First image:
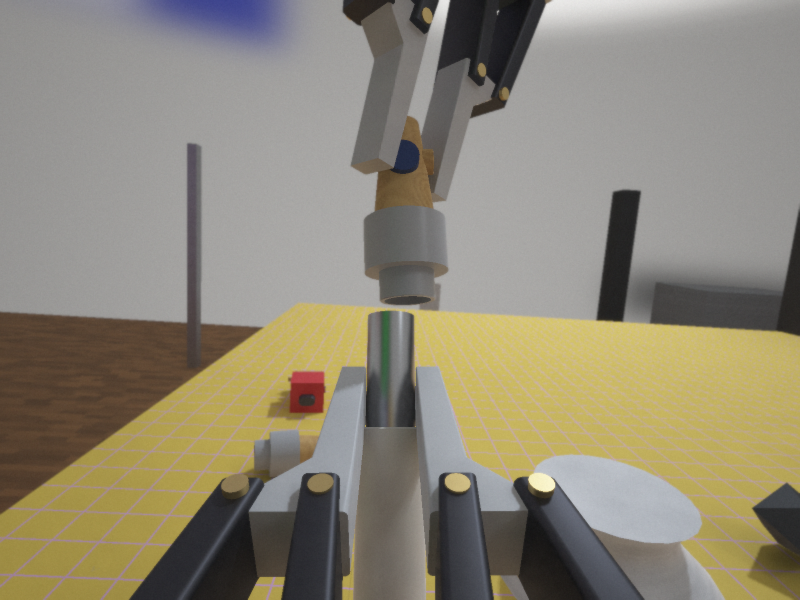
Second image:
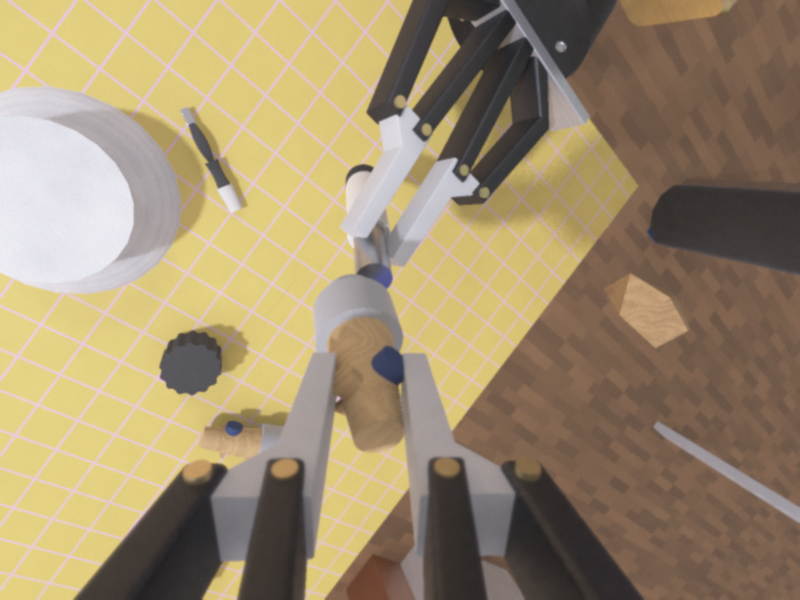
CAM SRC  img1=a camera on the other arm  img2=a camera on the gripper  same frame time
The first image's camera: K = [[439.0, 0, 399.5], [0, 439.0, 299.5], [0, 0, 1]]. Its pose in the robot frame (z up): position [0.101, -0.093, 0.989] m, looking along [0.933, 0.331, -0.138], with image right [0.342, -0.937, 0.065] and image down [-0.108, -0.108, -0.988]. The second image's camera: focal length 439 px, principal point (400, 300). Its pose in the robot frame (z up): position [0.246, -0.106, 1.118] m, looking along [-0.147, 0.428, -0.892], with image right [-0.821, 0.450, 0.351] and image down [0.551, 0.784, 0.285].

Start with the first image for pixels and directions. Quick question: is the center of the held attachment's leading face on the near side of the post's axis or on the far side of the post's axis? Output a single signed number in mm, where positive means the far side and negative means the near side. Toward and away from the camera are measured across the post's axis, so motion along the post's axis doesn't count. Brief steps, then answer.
The first image: leading end at (407, 300), post at (391, 316)
The second image: leading end at (350, 295), post at (374, 279)
Let g be the gap along the axis, d the offset away from the first image's camera, and s the offset to the right in the first image
s ≈ 5.3 mm
In the first image it looks 5.2 mm out along the axis: 0.97 g - 0.24 d = 5.2
In the second image it looks -9.2 mm across the axis (right is positive): -0.76 d - 0.65 s = -9.2
Solving: g = 7.2 mm, d = 7.6 mm
So: 7.6

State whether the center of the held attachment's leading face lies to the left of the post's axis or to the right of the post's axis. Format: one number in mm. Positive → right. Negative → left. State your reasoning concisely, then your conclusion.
Leading end at (407, 300), post at (391, 316)
Gap along the axis ≈ 7.2 mm
Pushed straight on, it lands at (407, 322)
Its miss has a component of 16.7 px right
Scale that way ≈ 3.18 px/mm
Offset = 16.7 / 3.18 = 5.3 mm
So: 5.3

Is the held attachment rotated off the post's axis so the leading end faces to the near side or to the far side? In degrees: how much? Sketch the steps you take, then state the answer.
Leading end at (407, 300)
50 mm back along its center line: (401, 159)
If it were straight, that would be at (406, 166)
The difference has a component of 7.9 px to the near side
At about 1.64 px/mm, that's 7.9 / 1.64 = 4.8 mm
Its rear end leans asin(4.8 / 50) = 6° that way, so its leading end points to the far side
So: 6 degrees to the far side

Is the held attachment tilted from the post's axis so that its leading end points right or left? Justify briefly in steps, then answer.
Leading end at (407, 300)
50 mm back along its center line: (401, 159)
If it were straight, that would be at (406, 166)
The difference has a component of 5.2 px left
At about 2.83 px/mm, that's 5.2 / 2.83 = 1.8 mm
Its rear end leans asin(1.8 / 50) = 2° that way, so its leading end points right
So: Right
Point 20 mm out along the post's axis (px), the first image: (391, 255)
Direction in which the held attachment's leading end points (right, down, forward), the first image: [0.04, 0.98, -0.19]
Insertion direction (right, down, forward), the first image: [0.00, 0.96, -0.28]
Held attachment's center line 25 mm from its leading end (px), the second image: (359, 339)
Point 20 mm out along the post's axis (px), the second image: (377, 312)
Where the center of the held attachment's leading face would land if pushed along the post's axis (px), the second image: (350, 283)

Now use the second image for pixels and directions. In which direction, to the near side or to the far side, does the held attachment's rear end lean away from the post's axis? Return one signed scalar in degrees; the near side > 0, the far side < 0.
2

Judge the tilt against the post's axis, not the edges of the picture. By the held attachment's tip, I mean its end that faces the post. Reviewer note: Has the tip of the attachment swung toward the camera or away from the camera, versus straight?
The tip has swung 2° away from the camera.
